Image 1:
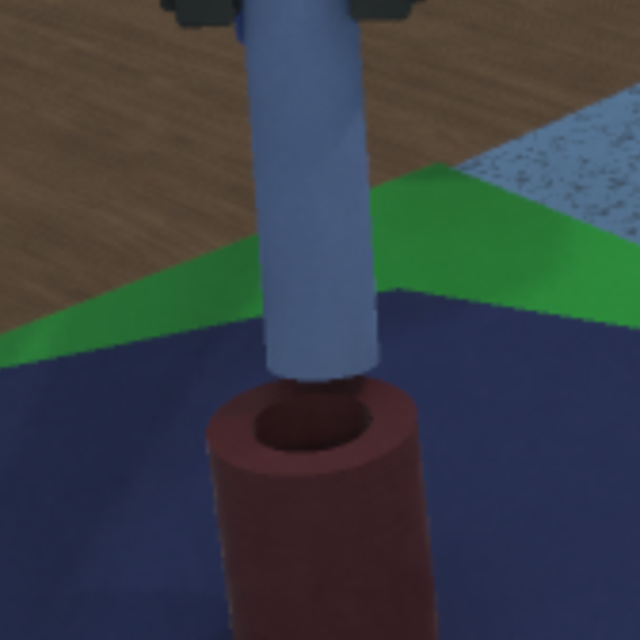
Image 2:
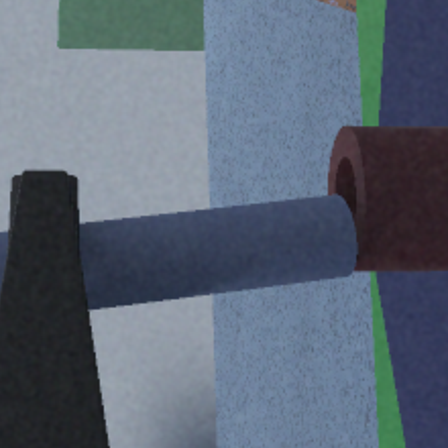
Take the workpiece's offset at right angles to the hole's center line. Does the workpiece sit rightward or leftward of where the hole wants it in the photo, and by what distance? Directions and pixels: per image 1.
Rightward, 2.0 mm

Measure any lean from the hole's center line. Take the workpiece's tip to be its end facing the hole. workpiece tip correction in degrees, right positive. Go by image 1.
3

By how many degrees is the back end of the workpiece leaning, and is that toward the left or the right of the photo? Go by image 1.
3°, toward the right.

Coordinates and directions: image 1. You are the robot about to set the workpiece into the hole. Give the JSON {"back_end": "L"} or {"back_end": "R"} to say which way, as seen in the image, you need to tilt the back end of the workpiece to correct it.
{"back_end": "L"}

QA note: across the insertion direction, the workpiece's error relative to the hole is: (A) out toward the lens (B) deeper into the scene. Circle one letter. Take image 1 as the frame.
B

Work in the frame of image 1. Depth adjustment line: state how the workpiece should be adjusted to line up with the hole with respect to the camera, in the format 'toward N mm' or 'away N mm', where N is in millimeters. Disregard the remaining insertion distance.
toward 9.0 mm

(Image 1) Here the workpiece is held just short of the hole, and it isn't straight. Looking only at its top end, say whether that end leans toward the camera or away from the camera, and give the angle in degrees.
Away from the camera, 9°
